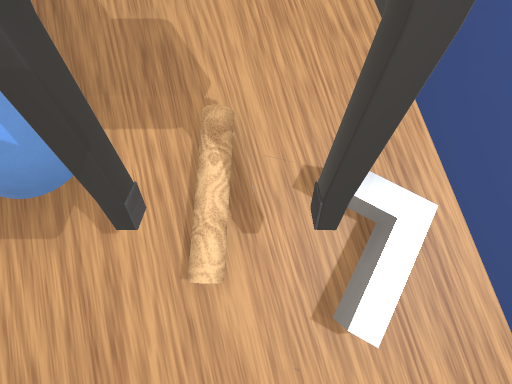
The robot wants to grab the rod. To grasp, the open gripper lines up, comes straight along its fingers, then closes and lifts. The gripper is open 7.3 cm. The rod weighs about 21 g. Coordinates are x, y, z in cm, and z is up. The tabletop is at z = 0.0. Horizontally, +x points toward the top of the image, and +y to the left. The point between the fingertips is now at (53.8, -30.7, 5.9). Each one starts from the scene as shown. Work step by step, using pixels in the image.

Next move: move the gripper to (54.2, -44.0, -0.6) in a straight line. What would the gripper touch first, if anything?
Path of the gripper's tip: (227, 218) to (439, 222)
Height above the table: 5.9 cm to -0.6 cm
After 6.3 cm, a finger hits the L-shaped steel part at (407, 211).
Answer: The L-shaped steel part

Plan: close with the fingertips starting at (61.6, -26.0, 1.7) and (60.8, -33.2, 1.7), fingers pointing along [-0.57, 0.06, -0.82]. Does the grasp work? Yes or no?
Open fingertips: (160, 100) and (276, 112)
Their height above the table: 1.7 cm
Way in: clear.
The fingers overlap it by 0.2 cm from their tips.
They meet a corner or a slope.
That's too steep for friction to hold.
Answer: No

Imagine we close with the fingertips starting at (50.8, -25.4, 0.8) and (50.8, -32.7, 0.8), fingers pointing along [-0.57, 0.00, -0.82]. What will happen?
Open fingertips: (143, 279) and (268, 279)
Their height above the table: 0.8 cm
Way in: clear.
The fingers overlap it by 1.9 cm from their tips.
Width at the pads: 2.0 cm
Once gripped, the pads press on it head-on.
Weight: about 21 g
Center of mass: (212, 191)
The pads can hold that.
Answer: It's held firmly, and lifts cleanly.

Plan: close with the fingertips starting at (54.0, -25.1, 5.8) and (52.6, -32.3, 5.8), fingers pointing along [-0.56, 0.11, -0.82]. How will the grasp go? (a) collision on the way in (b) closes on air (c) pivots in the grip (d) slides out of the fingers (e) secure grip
Open fingertips: (99, 214) and (264, 247)
Their height above the table: 5.8 cm
Way in: clear.
Between the pads: nothing. They close 4.1 cm short of it.
Answer: b

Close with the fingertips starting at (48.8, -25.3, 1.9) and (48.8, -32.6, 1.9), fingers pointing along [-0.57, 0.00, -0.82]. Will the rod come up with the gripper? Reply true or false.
Open fingertips: (131, 320) and (268, 320)
Their height above the table: 1.9 cm
Way in: clear.
Between the pads: nothing. They close 0.8 cm to the side of it.
Answer: false

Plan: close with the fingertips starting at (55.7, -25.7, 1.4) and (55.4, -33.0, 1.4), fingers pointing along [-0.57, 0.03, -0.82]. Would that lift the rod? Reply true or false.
Open fingertips: (151, 194) and (273, 200)
Their height above the table: 1.4 cm
Way in: clear.
The fingers overlap it by 1.2 cm from their tips.
Width at the pads: 1.9 cm
Once gripped, the pads press on it about 5° from head-on.
Weight: about 21 g
Center of mass: (212, 191)
The pads can hold that.
Answer: true

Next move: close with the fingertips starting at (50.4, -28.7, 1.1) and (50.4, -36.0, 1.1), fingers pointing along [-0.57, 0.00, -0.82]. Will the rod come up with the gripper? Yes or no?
Open fingertips: (199, 286) and (327, 286)
Their height above the table: 1.1 cm
Way in: a finger hits the rod at (196, 264).
Answer: No
